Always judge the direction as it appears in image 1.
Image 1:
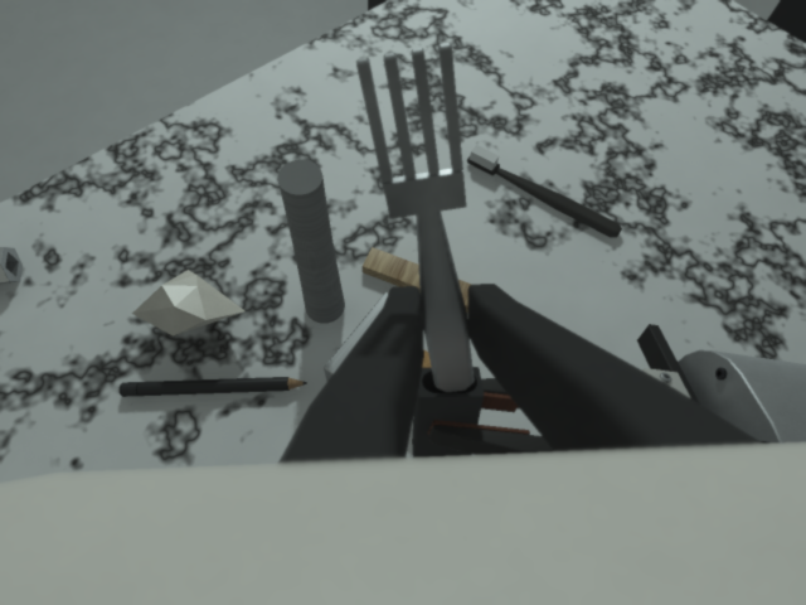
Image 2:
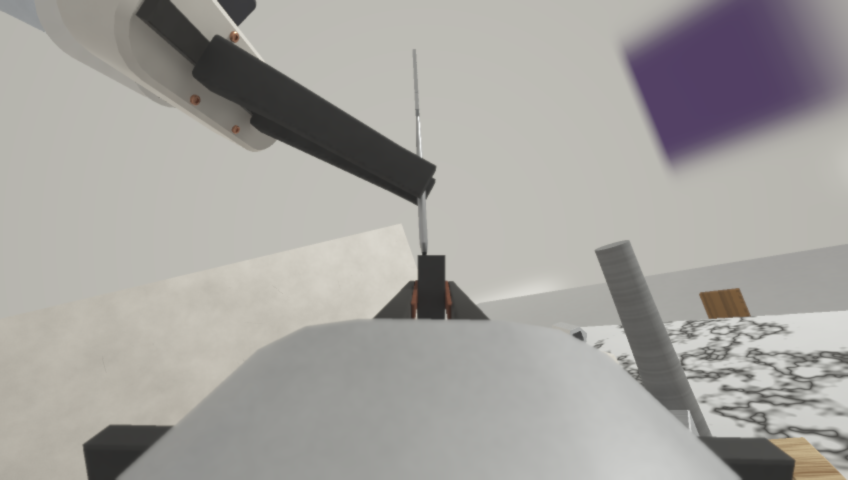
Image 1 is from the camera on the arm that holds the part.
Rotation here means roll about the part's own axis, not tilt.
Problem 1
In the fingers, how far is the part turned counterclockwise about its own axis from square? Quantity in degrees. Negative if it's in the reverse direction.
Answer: 0

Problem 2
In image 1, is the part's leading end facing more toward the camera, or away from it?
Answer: away
